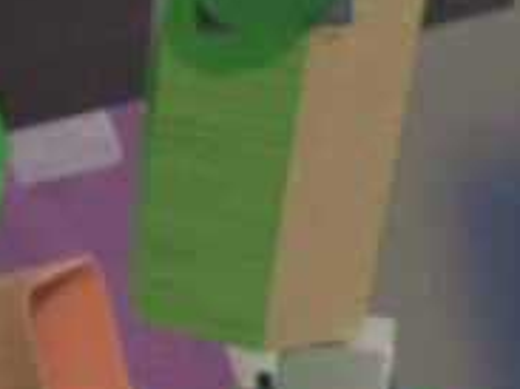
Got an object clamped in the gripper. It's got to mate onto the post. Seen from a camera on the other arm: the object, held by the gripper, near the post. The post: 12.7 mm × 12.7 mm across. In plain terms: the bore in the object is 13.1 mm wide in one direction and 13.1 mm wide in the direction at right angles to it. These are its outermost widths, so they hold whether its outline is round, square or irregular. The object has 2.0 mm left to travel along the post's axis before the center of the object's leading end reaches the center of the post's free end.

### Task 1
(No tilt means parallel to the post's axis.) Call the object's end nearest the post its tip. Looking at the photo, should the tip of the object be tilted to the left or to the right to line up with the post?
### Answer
To the right.
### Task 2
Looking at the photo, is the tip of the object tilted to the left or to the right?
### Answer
To the left.
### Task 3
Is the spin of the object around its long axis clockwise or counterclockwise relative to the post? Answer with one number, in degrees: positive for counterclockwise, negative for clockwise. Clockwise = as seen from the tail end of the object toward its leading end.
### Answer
-10
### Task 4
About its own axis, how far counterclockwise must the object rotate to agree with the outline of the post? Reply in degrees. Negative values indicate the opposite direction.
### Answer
10
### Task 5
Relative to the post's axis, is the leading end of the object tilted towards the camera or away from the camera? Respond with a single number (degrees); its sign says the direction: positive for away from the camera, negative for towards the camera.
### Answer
0
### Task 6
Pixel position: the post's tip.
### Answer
(338, 330)
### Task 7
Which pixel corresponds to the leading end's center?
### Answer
(239, 308)
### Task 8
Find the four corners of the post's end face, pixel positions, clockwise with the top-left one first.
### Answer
(292, 309), (394, 318), (390, 352), (277, 341)
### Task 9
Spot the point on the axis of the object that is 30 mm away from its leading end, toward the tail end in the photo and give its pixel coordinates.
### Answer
(276, 43)
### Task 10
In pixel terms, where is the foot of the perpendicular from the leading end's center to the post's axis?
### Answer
(339, 314)
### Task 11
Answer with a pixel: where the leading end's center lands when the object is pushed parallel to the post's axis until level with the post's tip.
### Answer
(238, 324)
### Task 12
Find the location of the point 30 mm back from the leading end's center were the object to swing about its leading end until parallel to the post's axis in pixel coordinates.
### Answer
(249, 41)
